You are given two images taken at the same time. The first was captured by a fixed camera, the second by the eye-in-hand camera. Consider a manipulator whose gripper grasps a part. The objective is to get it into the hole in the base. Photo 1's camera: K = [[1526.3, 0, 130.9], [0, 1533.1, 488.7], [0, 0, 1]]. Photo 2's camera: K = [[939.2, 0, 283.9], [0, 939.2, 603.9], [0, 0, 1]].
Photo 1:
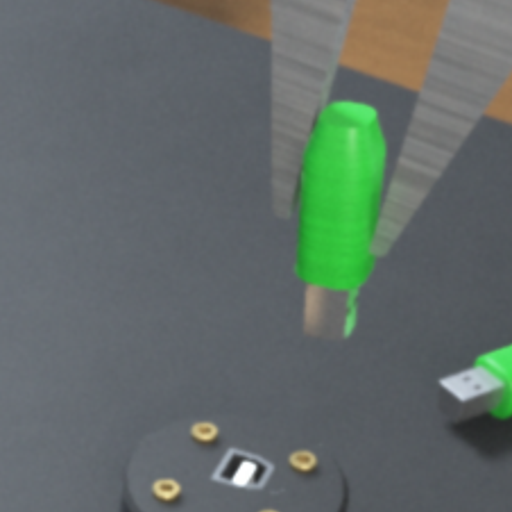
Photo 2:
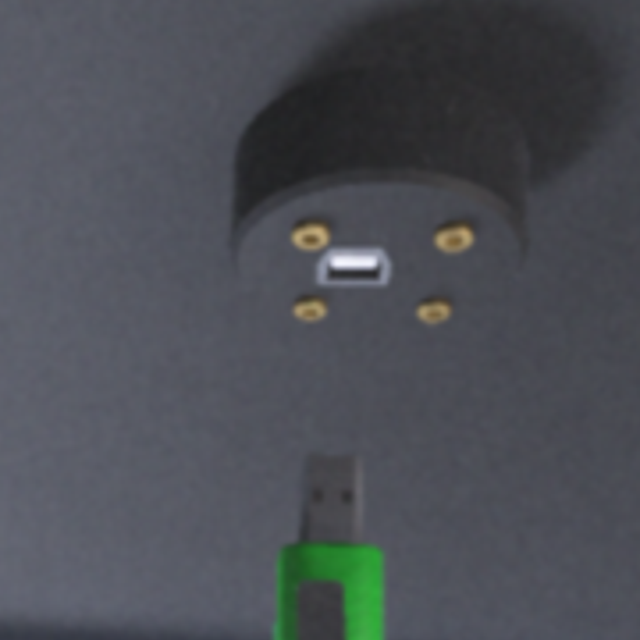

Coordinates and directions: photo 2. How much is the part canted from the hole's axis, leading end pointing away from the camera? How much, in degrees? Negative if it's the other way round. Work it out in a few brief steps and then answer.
If it were straight, the part would be seen about 71° from end-on
It's seen about 74° from end-on
Its tail end leans 74 - 71 = 3° away from the camera, so its leading end points toward the camera
Answer: -3

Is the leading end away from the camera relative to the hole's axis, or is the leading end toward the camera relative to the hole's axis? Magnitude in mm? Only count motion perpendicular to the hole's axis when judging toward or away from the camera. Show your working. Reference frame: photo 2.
Photo 2: leading end at (332, 460), hole at (354, 267)
Photo 1: leading end at (330, 329), hole at (244, 470)
Let g be the gap along the axis, d the offset away from photo 2's camera, and s the offset to the right in photo 2
s ≈ -2.6 mm
In photo 2 it looks 23.7 mm out along the axis: 0.86 g + 0.51 d + 0.01 s = 23.7
In photo 1 it looks 12.5 mm across the axis (right is positive): -0.97 d - 0.25 s = 12.5
Solving: g = 34.8 mm, d = -12.2 mm
Answer: toward, 12.2 mm

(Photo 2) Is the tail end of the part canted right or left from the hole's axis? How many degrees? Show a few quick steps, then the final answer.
Leading end at (332, 460)
10 mm back along its center line: (330, 536)
If it were straight, that would be at (330, 535)
The difference has a component of 0.0 px left
At about 7.79 px/mm, that's 0.0 / 7.79 = 0.0 mm
Its tail end leans asin(0.0 / 10) = 0° that way
Answer: 0 deg

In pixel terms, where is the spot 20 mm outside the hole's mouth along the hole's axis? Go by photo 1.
(253, 386)

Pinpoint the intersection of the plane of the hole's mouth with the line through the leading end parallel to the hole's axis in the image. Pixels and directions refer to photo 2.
(337, 219)

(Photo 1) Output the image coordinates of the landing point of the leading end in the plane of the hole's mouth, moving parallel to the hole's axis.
(308, 479)

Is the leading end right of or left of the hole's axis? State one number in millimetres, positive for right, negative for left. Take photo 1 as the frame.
12.5

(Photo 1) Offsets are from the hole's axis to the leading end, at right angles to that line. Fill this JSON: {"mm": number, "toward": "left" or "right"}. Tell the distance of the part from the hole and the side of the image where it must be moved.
{"mm": 12.5, "toward": "left"}
